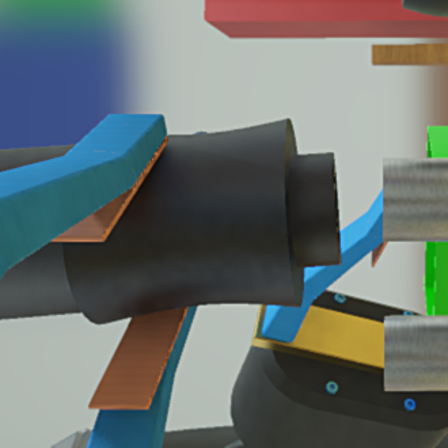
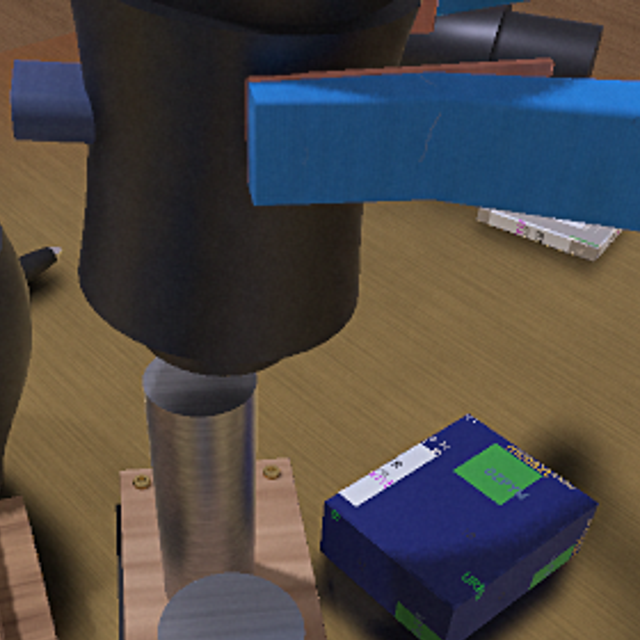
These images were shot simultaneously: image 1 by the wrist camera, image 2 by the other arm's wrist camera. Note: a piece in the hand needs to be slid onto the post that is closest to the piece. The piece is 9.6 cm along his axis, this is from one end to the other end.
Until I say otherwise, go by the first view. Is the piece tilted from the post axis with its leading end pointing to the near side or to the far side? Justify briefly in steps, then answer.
Leading end at (337, 207)
50 mm back along its center line: (130, 223)
If it were straight, that would be at (134, 208)
The difference has a component of 4.6 px to the near side
At about 1.64 px/mm, that's 4.6 / 1.64 = 2.8 mm
Its tail end leans asin(2.8 / 50) = 3° that way, so its leading end points to the far side
So: far side
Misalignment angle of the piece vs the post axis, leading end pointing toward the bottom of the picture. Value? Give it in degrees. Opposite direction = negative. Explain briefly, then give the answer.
Leading end at (337, 207)
50 mm back along its center line: (130, 223)
If it were straight, that would be at (134, 208)
The difference has a component of 14.9 px toward the bottom of the picture
At about 4.14 px/mm, that's 14.9 / 4.14 = 3.6 mm
Its tail end leans asin(3.6 / 50) = 4° that way, so its leading end points toward the top of the picture
So: -4
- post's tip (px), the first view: (383, 199)
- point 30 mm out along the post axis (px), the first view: (263, 200)
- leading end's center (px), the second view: (216, 325)
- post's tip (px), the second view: (200, 379)
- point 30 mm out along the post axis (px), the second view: (192, 227)
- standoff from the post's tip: 11.2 mm
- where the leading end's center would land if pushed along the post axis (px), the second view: (217, 377)
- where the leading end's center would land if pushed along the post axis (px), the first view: (383, 207)
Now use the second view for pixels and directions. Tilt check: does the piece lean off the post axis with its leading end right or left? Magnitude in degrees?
left, 5°
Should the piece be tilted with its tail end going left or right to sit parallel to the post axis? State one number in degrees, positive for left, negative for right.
5
